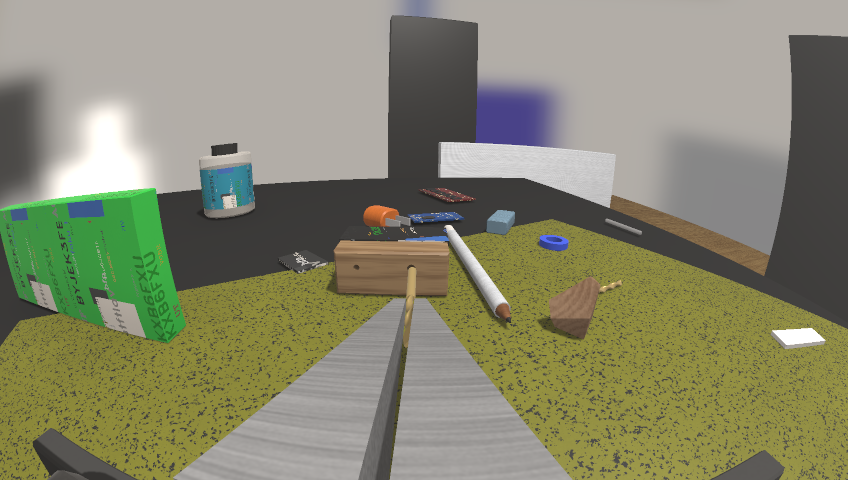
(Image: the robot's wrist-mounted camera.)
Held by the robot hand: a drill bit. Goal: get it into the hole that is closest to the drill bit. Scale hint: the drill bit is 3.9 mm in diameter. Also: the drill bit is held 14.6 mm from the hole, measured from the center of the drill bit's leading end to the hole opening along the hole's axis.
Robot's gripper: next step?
Tilt the drill bit's rear end 7 degrees toward the viewer, pivoting on its leading end. Shift the drill bit 0.6 mm to the left and 5.6 mm away from the viewer. Then guide it straight in.
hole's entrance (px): [411, 268]
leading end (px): [412, 270]
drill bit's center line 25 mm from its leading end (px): [410, 300]
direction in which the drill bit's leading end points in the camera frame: [0.00, -0.43, 0.90]
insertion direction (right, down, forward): [0.00, -0.32, 0.95]
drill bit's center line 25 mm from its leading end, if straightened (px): [410, 294]
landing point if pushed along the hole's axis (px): [413, 258]
